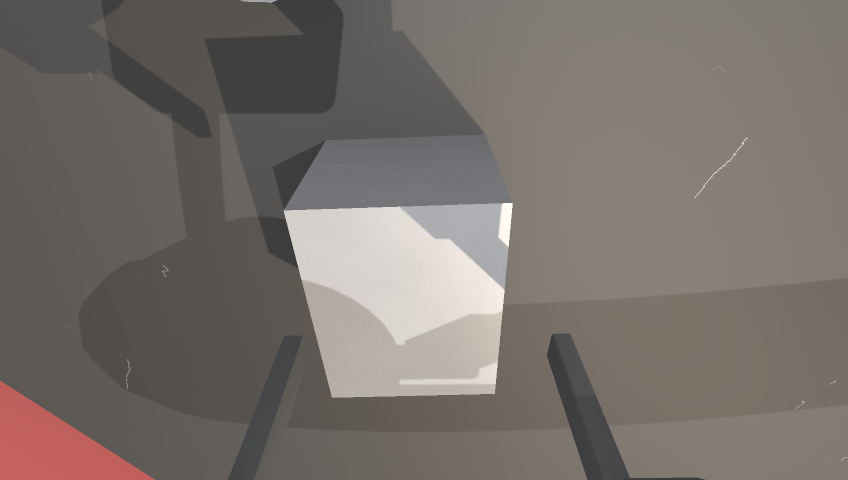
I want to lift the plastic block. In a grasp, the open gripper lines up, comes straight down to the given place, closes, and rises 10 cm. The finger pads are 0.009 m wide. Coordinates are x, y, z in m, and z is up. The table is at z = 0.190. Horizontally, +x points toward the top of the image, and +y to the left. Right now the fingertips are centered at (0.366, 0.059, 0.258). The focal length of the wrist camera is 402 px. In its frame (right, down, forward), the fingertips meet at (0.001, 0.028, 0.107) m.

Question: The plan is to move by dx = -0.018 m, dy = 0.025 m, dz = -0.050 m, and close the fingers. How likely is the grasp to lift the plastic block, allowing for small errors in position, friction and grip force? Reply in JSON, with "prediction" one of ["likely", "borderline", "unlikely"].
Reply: {"prediction": "unlikely"}

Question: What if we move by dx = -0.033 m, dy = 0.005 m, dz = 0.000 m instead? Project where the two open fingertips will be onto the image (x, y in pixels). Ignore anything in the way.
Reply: (306, 419) and (515, 418)

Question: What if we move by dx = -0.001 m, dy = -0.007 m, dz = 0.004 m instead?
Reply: (328, 362) and (577, 360)

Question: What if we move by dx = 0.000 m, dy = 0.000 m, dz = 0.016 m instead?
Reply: (291, 399) and (568, 397)

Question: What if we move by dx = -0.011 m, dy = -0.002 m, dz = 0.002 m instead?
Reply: (315, 379) and (549, 377)

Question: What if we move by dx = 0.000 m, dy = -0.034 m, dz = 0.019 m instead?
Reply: (433, 410) and (719, 408)

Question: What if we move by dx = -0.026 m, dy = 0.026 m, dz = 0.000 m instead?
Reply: (234, 407) and (448, 405)

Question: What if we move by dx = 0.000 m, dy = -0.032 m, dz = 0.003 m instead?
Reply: (425, 356) and (674, 354)
